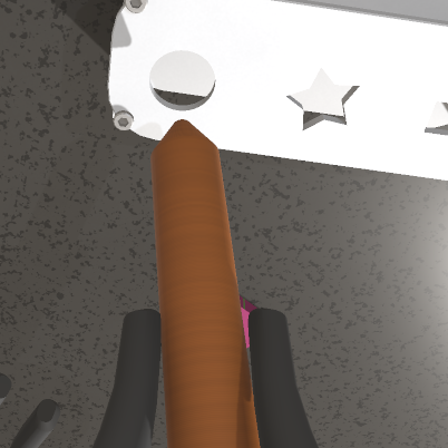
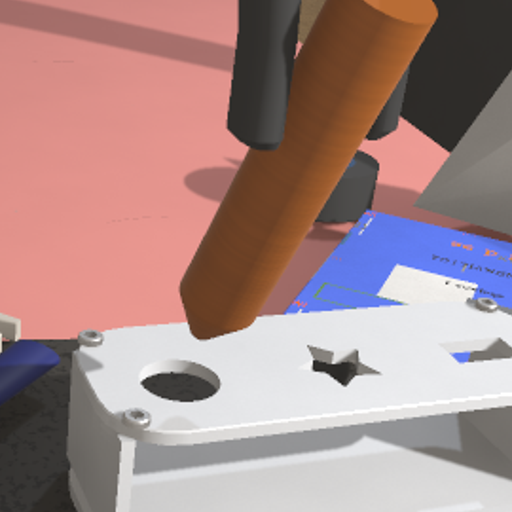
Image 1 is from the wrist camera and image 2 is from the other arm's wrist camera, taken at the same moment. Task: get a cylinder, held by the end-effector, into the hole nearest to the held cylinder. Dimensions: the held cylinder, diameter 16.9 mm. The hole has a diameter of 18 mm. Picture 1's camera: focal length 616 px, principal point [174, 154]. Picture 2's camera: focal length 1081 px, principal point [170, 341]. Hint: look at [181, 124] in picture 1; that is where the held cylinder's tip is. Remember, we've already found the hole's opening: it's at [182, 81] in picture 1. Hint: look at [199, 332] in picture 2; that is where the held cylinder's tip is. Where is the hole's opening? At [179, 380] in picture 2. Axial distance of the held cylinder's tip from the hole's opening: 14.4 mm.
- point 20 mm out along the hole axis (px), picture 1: [179, 116]
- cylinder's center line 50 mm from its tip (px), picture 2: [303, 146]
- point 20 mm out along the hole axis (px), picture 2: [189, 298]
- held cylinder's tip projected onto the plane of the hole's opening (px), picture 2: [192, 391]
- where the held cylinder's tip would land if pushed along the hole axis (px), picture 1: [183, 99]
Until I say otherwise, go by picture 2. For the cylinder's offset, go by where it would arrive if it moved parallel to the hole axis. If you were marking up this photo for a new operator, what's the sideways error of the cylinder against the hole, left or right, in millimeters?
Right, 3.1 mm
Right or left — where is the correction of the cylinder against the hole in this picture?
Left
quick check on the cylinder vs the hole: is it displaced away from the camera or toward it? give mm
toward the camera, 4.4 mm
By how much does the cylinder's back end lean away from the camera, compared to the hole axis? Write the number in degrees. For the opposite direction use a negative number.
-16
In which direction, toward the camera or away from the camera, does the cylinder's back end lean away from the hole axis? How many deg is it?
toward, 16°
